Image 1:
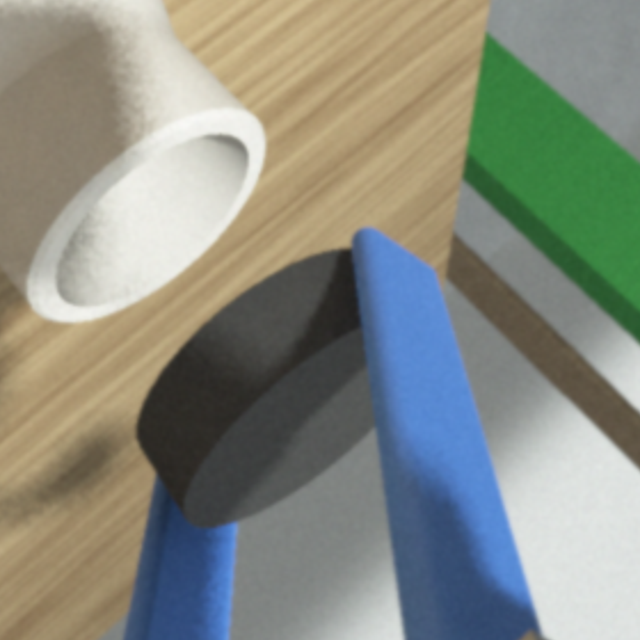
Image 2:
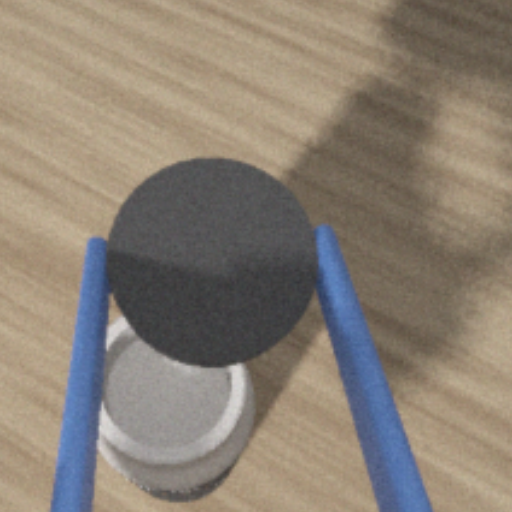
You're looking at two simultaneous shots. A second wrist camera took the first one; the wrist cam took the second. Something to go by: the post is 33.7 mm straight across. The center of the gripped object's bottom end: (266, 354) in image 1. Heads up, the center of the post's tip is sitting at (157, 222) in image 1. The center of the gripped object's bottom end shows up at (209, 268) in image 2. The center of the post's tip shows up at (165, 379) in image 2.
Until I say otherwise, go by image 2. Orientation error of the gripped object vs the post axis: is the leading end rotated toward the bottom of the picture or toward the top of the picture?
up
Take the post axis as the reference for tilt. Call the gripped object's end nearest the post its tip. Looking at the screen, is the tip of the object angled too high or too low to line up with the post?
Too high
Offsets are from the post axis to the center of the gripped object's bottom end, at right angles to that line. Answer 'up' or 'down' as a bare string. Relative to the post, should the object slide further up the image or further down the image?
down
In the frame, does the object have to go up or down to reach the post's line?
It has to go down in the frame.
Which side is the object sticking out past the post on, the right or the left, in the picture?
right
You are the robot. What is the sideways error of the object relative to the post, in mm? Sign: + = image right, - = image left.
+9.7 mm
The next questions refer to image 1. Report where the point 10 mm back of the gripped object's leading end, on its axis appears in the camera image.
(310, 412)
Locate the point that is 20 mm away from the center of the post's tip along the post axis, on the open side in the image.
(266, 344)
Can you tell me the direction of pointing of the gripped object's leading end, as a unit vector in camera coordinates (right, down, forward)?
[-0.61, -0.64, 0.48]
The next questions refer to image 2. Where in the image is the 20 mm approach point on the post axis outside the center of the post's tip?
(160, 360)
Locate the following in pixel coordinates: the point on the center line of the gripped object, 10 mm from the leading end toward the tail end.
(211, 258)
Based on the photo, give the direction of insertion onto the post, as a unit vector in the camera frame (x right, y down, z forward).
[0.07, 0.37, 0.93]
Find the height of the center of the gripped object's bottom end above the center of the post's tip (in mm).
14.7 mm
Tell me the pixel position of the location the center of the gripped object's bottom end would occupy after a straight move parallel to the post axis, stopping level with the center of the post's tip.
(208, 289)
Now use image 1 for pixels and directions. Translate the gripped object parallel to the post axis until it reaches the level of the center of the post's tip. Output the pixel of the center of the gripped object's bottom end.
(198, 277)
